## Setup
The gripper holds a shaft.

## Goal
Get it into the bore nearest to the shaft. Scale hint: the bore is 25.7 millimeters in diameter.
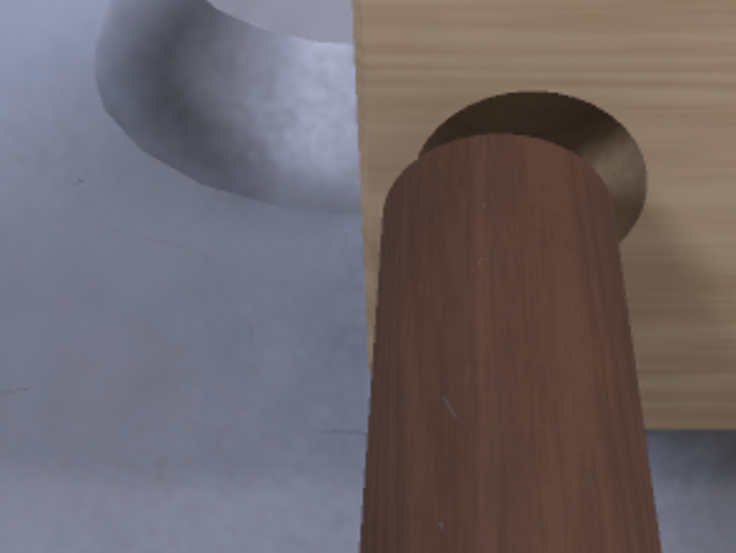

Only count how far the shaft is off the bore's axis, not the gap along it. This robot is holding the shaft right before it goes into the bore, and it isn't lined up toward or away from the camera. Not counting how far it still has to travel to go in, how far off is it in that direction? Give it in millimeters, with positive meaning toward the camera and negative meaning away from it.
+2.4 mm
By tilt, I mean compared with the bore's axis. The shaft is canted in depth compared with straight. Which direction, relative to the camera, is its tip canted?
Toward the camera
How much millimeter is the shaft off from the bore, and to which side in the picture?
3.5 mm to the left
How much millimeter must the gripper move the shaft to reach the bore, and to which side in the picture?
3.5 mm to the right
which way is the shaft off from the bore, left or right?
left
